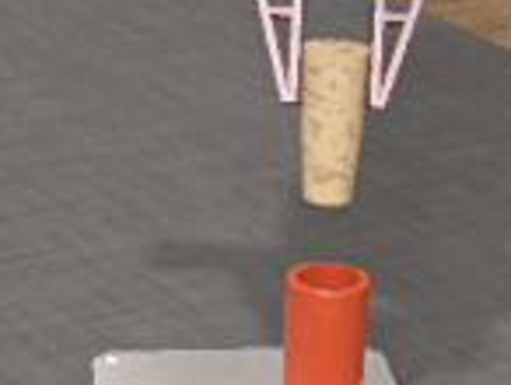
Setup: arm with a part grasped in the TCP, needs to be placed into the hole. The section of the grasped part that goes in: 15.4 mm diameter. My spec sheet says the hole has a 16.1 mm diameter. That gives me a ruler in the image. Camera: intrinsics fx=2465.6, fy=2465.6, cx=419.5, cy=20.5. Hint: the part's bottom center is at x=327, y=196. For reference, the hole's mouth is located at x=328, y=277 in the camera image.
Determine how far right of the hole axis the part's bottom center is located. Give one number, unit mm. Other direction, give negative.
-1.3

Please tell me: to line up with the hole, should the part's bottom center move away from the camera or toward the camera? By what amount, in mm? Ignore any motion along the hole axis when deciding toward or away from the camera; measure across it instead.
Can't tell exactly from this view: somewhere between 3.0 mm toward and 7.0 mm away. A closer look or another angle would help.

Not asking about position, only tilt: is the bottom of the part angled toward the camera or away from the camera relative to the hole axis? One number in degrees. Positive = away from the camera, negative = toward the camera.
-2

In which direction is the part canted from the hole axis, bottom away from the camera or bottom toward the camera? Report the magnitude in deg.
toward, 2°

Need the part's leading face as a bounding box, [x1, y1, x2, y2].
[303, 188, 351, 204]

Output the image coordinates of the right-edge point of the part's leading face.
x=351, y=198

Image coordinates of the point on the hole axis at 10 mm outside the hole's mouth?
x=330, y=240

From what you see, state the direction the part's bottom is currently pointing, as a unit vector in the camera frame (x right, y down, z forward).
[-0.06, 0.96, 0.26]

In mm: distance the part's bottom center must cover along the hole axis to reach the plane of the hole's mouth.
22.2 mm

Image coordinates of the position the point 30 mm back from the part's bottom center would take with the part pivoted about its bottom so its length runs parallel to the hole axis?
x=334, y=83

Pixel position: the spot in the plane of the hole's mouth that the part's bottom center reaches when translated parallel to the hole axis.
x=322, y=279
